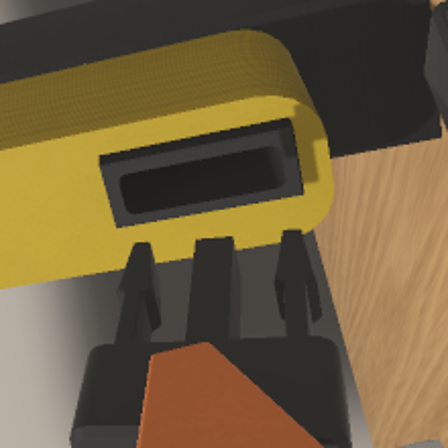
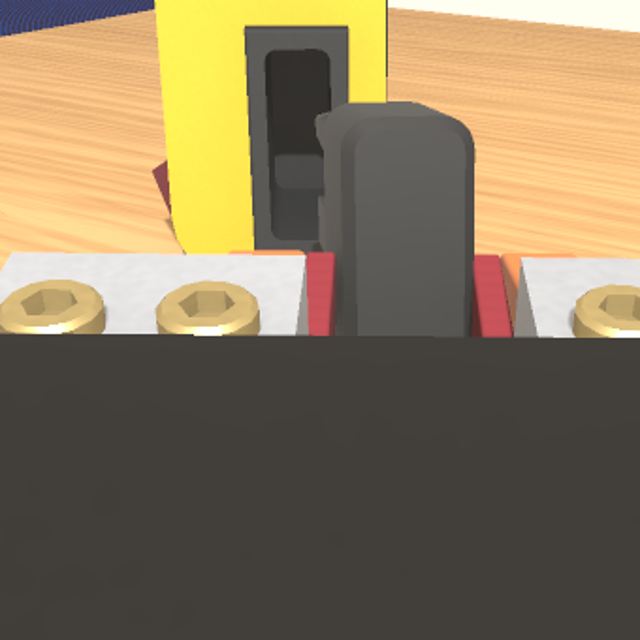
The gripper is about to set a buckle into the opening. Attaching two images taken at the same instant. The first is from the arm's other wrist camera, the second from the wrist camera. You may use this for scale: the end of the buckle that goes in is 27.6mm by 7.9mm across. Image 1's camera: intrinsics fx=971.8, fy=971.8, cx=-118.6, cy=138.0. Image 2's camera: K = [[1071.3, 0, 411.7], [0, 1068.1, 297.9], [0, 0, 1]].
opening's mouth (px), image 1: [201, 181]
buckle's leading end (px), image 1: [218, 257]
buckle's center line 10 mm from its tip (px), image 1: [216, 296]
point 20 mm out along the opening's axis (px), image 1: [215, 245]
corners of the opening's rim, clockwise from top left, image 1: [116, 175], [280, 143], [287, 186], [127, 216]
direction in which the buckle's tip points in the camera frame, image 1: [0.32, -0.46, 0.83]
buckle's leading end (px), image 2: [351, 217]
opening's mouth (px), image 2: [299, 148]
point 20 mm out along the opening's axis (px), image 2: [299, 189]
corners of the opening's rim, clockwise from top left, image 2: [264, 49], [330, 49], [333, 239], [271, 240]
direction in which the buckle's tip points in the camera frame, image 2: [-0.17, -0.25, 0.95]
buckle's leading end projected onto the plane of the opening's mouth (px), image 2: [342, 147]
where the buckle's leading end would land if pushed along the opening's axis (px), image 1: [194, 153]
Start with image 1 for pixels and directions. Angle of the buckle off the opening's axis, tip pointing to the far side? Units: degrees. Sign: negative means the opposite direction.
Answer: 4
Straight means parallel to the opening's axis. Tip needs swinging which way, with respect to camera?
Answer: Toward the camera.
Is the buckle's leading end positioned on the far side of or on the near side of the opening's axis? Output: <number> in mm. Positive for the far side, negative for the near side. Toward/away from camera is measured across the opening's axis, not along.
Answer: -6.3
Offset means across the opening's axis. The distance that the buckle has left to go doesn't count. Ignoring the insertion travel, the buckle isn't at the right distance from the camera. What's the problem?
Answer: It's too close to the camera.
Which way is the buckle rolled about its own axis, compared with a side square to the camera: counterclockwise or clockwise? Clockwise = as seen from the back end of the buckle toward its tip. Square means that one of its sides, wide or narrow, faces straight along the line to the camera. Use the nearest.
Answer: counterclockwise
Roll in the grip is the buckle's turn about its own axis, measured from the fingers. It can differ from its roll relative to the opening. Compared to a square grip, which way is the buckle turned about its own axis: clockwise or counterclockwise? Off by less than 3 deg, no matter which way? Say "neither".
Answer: neither
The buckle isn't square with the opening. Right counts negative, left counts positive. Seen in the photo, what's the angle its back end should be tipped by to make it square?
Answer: -9°
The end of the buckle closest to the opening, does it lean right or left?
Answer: It leans right.
